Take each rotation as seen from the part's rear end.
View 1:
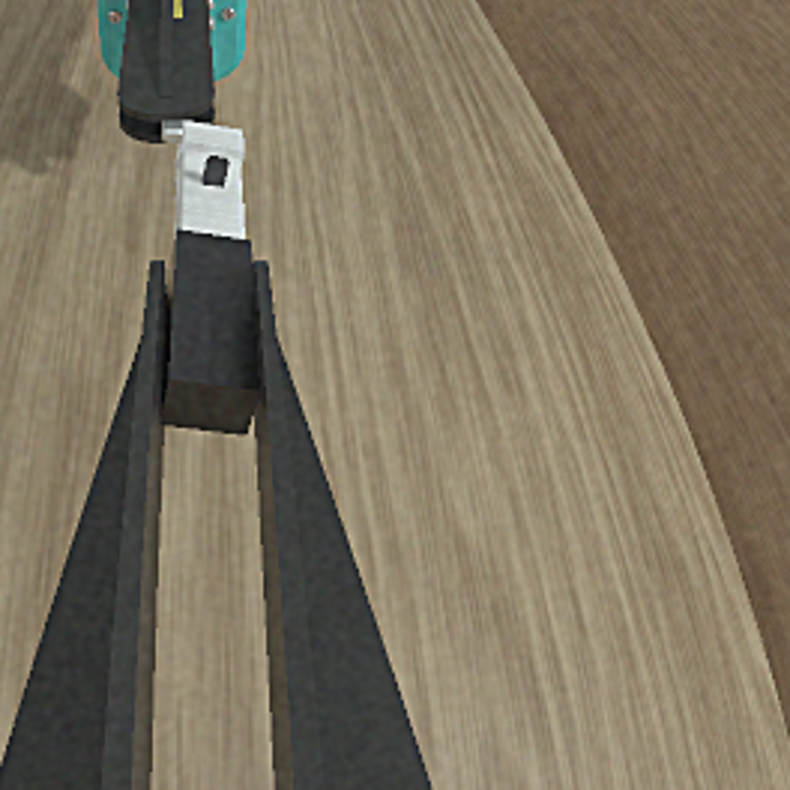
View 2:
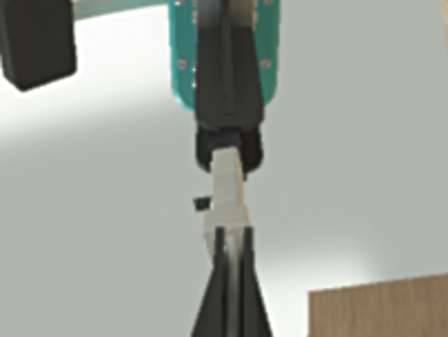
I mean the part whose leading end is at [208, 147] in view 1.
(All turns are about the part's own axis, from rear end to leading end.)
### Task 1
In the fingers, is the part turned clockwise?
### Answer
Yes

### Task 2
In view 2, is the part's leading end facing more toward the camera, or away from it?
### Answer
Toward
